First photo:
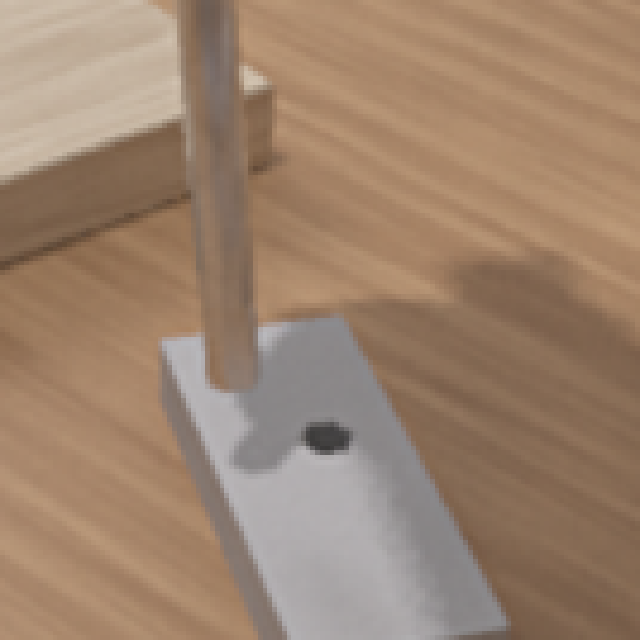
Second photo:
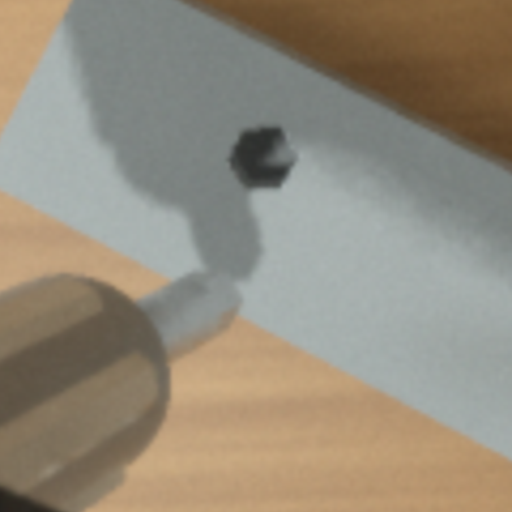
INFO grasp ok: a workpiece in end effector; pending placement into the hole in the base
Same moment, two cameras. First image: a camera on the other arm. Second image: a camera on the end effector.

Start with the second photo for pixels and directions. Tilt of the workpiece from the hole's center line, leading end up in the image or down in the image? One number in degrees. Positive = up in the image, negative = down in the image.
-3
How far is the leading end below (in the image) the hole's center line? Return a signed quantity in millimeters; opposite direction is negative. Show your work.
Leading end at [211, 300], hole at [263, 159]
Gap along the axis ≈ 11.1 mm
Pushed straight in, it lands at [218, 278]
Its miss has a component of 120.6 px down in the image
Scale that way ≈ 11.09 px/mm
Offset = 120.6 / 11.09 = 10.9 mm
Answer: +10.9
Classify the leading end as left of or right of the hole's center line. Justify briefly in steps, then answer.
Leading end at [211, 300], hole at [263, 159]
Gap along the axis ≈ 11.1 mm
Pushed straight in, it lands at [218, 278]
Its miss has a component of 39.9 px left
Scale that way ≈ 11.34 px/mm
Offset = 39.9 / 11.34 = 3.5 mm
Answer: left
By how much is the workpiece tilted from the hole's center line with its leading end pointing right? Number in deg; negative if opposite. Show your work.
Leading end at [211, 300]
50 mm back along its center line: [52, 387]
If it were straight, that would be at [174, 429]
The difference has a component of 125.3 px left
At about 14.57 px/mm, that's 125.3 / 14.57 = 8.6 mm
Its rear end leans asin(8.6 / 50) = 10° that way, so its leading end points right
Answer: +10
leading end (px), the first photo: [234, 383]
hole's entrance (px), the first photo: [327, 437]
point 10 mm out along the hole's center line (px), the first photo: [331, 366]
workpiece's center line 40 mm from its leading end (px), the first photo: [206, 8]
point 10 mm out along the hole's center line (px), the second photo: [259, 174]
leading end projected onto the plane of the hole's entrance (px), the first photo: [232, 462]
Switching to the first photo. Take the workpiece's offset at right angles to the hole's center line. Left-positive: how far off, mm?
10.2 mm
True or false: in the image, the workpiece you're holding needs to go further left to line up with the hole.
False
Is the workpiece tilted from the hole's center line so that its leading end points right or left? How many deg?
right, 5°
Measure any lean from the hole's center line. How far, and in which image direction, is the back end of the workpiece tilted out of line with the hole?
5° to the left
